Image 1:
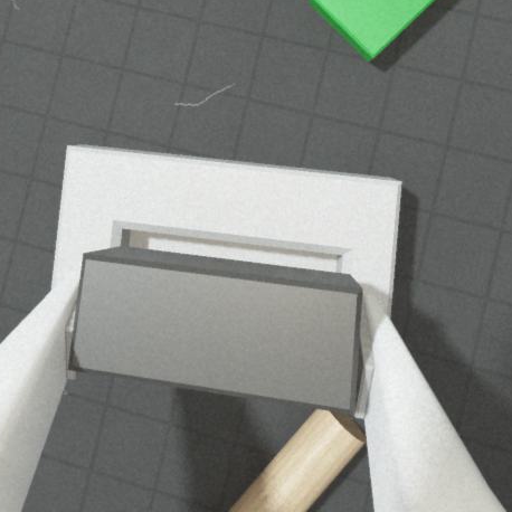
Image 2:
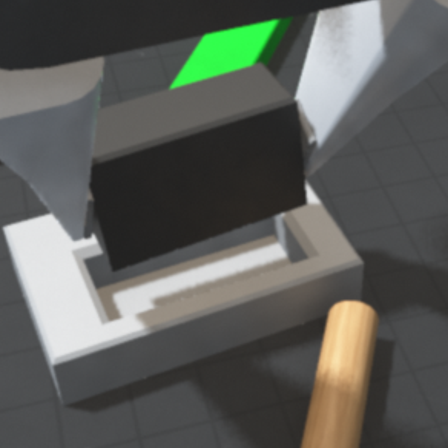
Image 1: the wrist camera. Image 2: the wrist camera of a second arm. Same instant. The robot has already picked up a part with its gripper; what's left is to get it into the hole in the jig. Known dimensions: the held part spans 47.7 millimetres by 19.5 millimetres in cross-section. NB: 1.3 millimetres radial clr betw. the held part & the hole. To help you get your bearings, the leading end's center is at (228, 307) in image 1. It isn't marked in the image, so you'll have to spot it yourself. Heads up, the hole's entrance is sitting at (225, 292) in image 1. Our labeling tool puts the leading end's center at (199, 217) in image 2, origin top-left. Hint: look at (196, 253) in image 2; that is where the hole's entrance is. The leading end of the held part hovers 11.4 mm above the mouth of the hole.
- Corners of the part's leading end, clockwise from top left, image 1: (126, 250), (344, 277), (338, 368), (116, 335)
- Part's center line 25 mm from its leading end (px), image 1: (215, 326)
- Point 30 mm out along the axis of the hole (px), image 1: (215, 330)
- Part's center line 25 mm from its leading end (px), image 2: (182, 127)
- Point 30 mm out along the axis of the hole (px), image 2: (187, 156)
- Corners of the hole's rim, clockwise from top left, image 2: (81, 253), (273, 197), (309, 252), (108, 316)
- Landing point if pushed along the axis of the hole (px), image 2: (202, 251)
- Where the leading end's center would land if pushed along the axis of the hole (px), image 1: (231, 294)

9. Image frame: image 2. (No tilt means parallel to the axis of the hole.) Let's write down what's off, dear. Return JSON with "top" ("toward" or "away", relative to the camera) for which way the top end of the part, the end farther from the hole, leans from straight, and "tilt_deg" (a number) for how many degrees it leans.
{"top": "away", "tilt_deg": 5}

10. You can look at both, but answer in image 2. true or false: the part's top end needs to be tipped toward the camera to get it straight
true

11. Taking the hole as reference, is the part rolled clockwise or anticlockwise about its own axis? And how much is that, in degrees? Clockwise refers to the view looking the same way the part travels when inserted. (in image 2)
0 degrees

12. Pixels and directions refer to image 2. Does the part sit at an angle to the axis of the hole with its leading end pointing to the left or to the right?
Right

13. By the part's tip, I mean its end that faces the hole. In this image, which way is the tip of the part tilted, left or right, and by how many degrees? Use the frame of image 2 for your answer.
Right, 5 degrees

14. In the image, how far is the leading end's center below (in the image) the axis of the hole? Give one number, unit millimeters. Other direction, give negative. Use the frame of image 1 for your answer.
+0.3
